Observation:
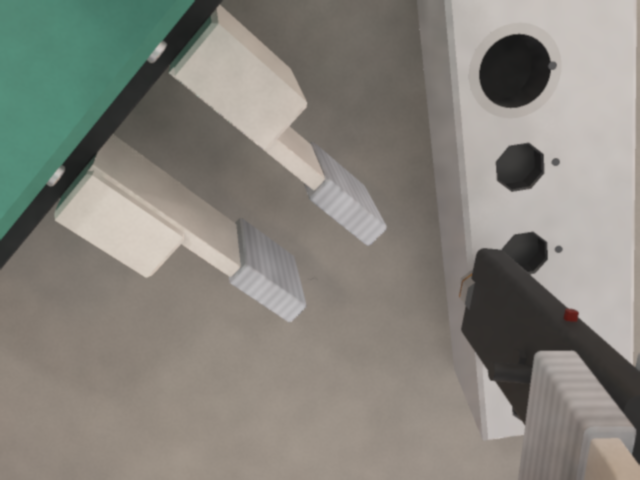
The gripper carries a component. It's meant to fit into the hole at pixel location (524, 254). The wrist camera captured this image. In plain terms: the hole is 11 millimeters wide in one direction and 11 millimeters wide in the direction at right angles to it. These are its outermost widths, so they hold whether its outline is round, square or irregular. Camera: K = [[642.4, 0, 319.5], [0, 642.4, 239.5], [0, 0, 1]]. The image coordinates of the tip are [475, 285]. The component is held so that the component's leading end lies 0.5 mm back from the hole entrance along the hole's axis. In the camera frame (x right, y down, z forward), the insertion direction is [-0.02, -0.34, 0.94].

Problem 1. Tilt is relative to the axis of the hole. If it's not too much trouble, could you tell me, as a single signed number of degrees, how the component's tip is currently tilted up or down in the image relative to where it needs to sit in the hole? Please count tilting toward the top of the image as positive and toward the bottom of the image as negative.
-3°

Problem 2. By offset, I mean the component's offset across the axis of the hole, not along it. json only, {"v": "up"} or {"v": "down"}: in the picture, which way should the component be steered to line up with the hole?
{"v": "up"}

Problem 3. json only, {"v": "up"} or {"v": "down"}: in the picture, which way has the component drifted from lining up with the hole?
{"v": "down"}

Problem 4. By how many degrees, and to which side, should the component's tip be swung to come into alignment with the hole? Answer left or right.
4 degrees, right

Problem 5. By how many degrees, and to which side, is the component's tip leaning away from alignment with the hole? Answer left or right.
4 degrees, left

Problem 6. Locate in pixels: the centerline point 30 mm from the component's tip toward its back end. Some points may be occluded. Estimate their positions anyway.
[517, 333]

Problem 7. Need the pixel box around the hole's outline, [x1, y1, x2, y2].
[503, 233, 546, 274]

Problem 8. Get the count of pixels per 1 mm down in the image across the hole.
3.6

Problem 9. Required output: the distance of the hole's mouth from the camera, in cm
17.8 cm

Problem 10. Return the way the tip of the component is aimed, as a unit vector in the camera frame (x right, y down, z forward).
[-0.08, -0.29, 0.95]

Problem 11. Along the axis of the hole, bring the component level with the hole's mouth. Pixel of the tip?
[475, 284]
